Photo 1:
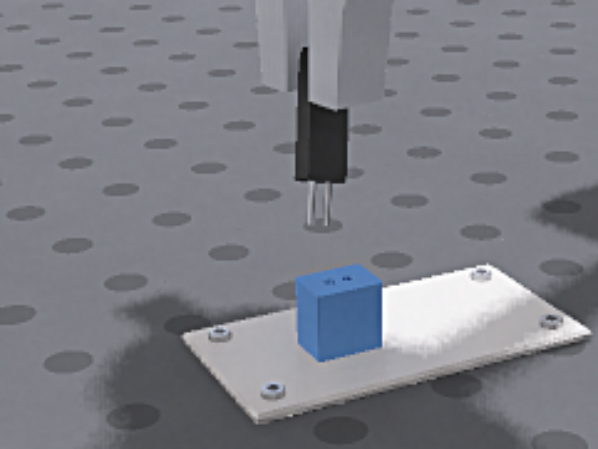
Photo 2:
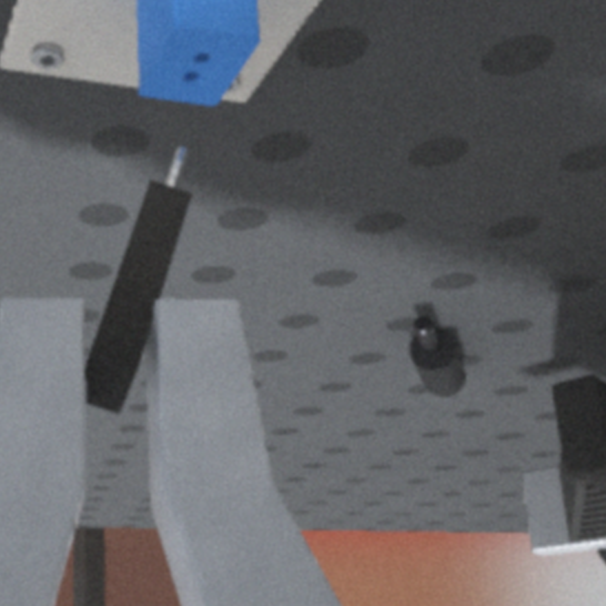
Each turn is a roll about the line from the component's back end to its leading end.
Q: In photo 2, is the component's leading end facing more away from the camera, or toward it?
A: Away
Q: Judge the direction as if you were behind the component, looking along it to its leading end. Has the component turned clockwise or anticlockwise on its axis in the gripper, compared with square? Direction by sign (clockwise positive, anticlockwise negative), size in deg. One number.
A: 8
